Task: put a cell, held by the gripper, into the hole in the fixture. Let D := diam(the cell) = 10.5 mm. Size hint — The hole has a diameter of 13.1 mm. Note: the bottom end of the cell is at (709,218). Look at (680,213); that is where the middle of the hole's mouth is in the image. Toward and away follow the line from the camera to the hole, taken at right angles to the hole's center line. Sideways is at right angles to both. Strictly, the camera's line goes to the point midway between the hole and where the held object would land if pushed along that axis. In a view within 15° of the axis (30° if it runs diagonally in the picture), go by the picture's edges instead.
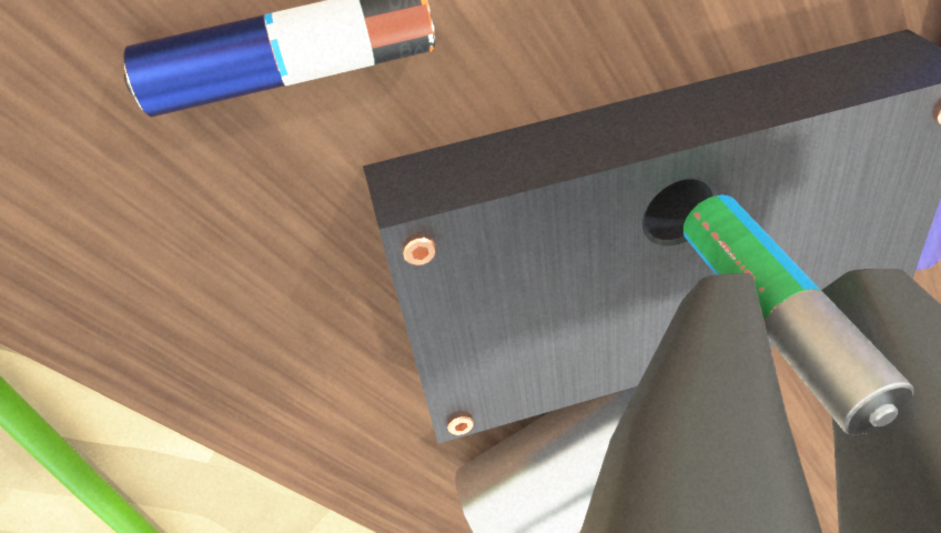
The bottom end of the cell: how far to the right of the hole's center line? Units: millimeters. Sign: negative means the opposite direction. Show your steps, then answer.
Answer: Tip at (709,218), hole at (680,213)
Gap along the axis ≈ 2.7 mm
Pushed straight in, it lands at (702,209)
Its miss has a component of 18.4 px right
Scale that way ≈ 5.82 px/mm
Offset = 18.4 / 5.82 = 3.2 mm
Answer: 3.2
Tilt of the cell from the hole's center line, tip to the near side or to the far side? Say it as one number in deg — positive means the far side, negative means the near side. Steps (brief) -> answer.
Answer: Tip at (709,218)
30 mm back along its center line: (815,338)
If it were straight, that would be at (807,335)
The difference has a component of 6.2 px to the far side
At about 3.79 px/mm, that's 6.2 / 3.79 = 1.6 mm
Its rear end leans asin(1.6 / 30) = 3° that way, so its tip points to the near side
Answer: -3
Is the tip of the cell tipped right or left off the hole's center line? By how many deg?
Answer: left, 1°
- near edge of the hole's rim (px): (663,192)
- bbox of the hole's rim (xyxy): [646, 181, 715, 242]
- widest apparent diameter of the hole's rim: 76 px
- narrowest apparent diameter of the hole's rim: 51 px
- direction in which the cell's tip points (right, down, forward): [-0.29, -0.63, 0.72]
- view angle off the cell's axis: 51°
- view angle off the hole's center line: 46°
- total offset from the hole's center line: 4.1 mm
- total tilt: 3°
